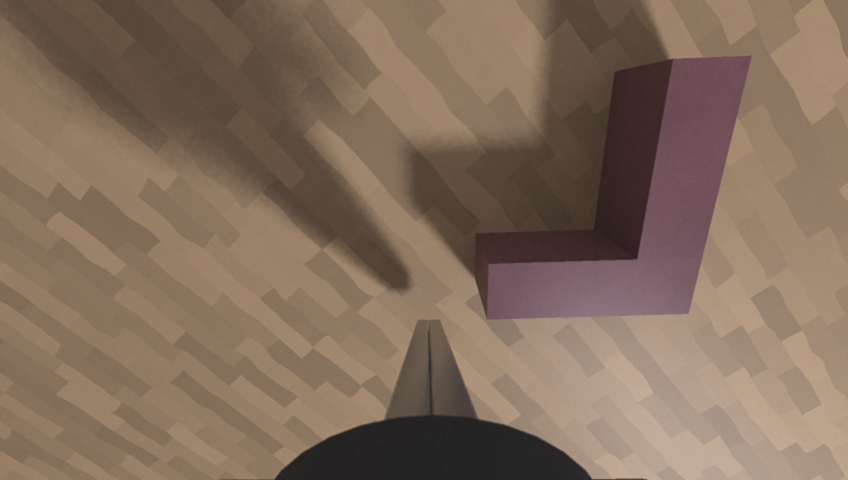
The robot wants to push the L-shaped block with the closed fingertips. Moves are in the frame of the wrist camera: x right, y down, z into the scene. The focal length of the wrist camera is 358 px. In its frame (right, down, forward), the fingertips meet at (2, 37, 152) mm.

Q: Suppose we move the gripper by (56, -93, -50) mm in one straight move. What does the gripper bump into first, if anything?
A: The L-shaped block

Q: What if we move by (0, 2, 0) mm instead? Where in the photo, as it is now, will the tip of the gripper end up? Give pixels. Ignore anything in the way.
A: (428, 332)
